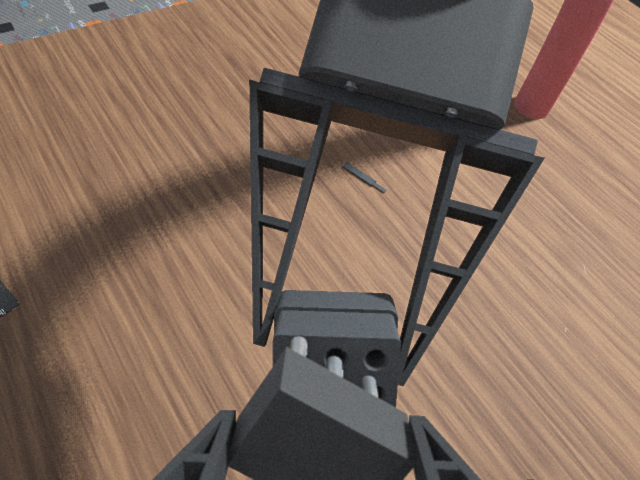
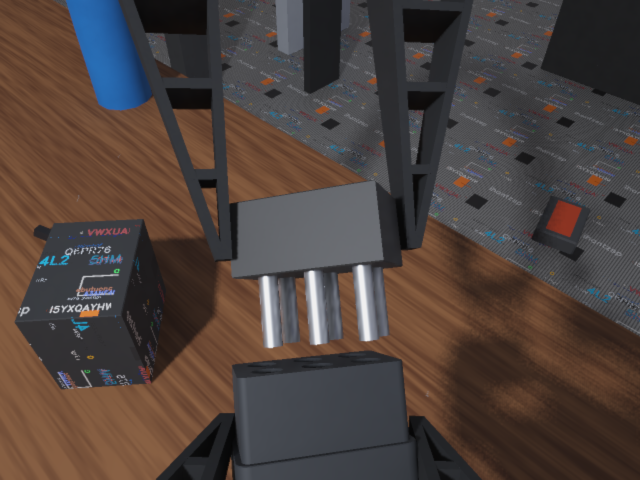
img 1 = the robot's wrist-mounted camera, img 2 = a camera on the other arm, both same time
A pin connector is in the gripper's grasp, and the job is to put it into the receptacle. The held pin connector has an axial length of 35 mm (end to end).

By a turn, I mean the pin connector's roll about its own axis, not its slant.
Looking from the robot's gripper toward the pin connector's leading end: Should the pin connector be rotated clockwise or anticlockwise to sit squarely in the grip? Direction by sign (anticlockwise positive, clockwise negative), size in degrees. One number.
31
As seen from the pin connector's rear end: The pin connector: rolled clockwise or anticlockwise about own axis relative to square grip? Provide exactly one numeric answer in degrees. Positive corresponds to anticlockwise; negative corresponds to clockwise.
-31
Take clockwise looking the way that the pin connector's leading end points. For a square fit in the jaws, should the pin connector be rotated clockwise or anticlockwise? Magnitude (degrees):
anticlockwise, 31°
